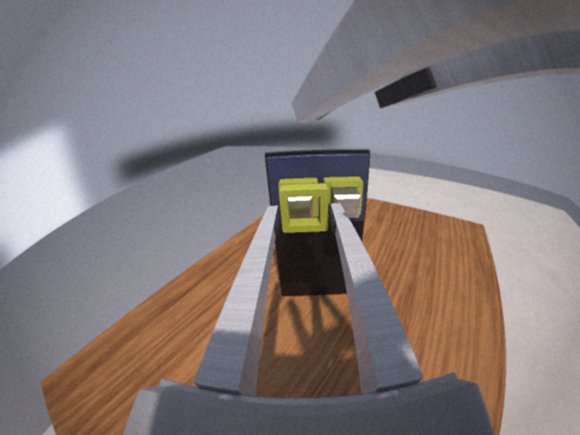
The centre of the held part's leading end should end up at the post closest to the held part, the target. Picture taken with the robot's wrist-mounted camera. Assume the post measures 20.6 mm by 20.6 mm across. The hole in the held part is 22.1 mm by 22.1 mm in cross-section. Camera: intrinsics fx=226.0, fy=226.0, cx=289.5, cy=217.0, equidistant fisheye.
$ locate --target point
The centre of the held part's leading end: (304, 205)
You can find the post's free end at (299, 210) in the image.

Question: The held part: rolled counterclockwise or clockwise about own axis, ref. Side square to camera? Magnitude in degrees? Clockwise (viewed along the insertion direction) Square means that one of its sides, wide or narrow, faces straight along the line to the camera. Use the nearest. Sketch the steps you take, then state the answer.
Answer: Across its leading end, its midline runs from (282, 205) to (326, 204)
Square to the camera, that would run from (282, 205) to (326, 204)
So it's rolled about 0°
Final answer: 0°
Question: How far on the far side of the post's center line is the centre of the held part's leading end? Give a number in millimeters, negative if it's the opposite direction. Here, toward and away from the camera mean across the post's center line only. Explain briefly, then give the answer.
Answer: Leading end at (304, 205), post at (299, 210)
Gap along the axis ≈ 8.2 mm
Pushed straight on, it lands at (304, 200)
Its miss has a component of 9.9 px to the near side
Scale that way ≈ 1.18 px/mm
Offset = 9.9 / 1.18 = 8.4 mm
Final answer: -8.4
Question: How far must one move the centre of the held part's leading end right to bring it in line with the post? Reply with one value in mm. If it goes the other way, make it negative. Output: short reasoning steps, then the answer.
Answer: Leading end at (304, 205), post at (299, 210)
Gap along the axis ≈ 8.2 mm
Pushed straight on, it lands at (304, 200)
Its miss has a component of 5.1 px right
Scale that way ≈ 1.32 px/mm
Offset = 5.1 / 1.32 = 3.9 mm
Final answer: -3.9
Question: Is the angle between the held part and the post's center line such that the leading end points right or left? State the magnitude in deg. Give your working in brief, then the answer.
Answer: Leading end at (304, 205)
10 mm back along its center line: (304, 211)
If it were straight, that would be at (304, 211)
The difference has a component of 0.0 px left
At about 1.48 px/mm, that's 0.0 / 1.48 = 0.0 mm
Its rear end leans asin(0.0 / 10) = 0° that way
Final answer: 0°
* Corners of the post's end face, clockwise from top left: (287, 200), (309, 199), (310, 219), (289, 220)
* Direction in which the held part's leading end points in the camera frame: [0.04, -0.49, 0.87]
